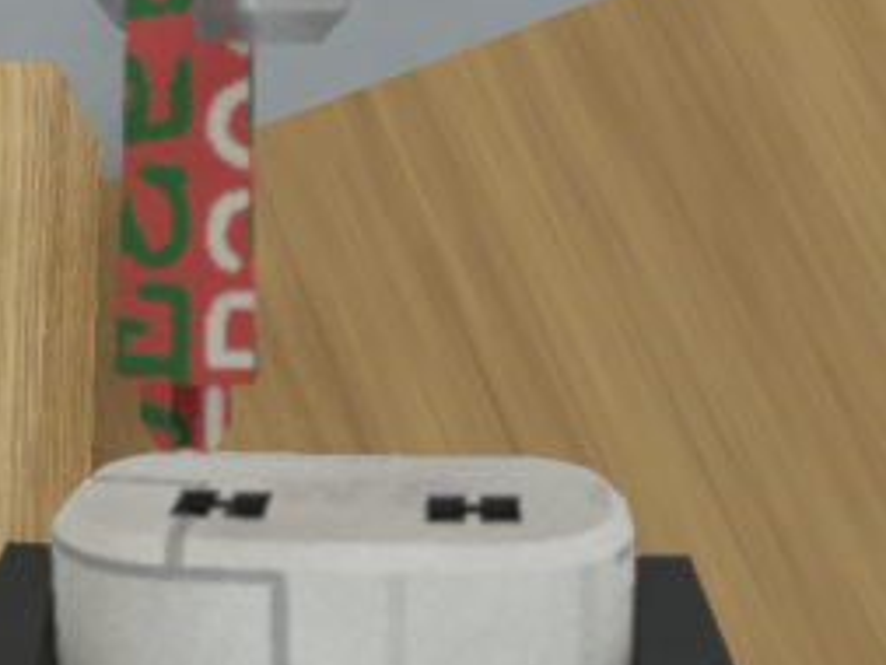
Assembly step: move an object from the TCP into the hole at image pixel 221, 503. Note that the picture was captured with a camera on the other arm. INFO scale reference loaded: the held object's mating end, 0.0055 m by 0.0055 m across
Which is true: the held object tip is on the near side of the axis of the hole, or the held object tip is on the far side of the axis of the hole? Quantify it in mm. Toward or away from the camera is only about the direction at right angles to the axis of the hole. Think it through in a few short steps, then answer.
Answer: Tip at (186, 446), hole at (221, 503)
Gap along the axis ≈ 6.1 mm
Pushed straight in, it lands at (189, 537)
Its miss has a component of 33.8 px to the near side
Scale that way ≈ 4.68 px/mm
Offset = 33.8 / 4.68 = 7.2 mm
So: 7.2 mm to the near side
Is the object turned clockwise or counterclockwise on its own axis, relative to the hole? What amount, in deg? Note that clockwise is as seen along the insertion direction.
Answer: 8 deg counterclockwise
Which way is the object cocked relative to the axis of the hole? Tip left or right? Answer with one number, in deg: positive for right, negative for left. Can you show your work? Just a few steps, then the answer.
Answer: Tip at (186, 446)
20 mm back along its center line: (188, 130)
If it were straight, that would be at (182, 129)
The difference has a component of 6.5 px right
At about 16.43 px/mm, that's 6.5 / 16.43 = 0.4 mm
Its rear end leans asin(0.4 / 20) = 1° that way, so its tip points left
So: -1
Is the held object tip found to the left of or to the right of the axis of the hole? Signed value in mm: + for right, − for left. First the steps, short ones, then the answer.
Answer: Tip at (186, 446), hole at (221, 503)
Gap along the axis ≈ 6.1 mm
Pushed straight in, it lands at (189, 537)
Its miss has a component of 33.4 px left
Scale that way ≈ 15.5 px/mm
Offset = 33.4 / 15.5 = 2.2 mm
So: -2.2
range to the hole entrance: 11.8 cm
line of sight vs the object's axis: 74 deg
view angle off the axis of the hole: 73 deg
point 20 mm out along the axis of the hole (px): (216, 212)
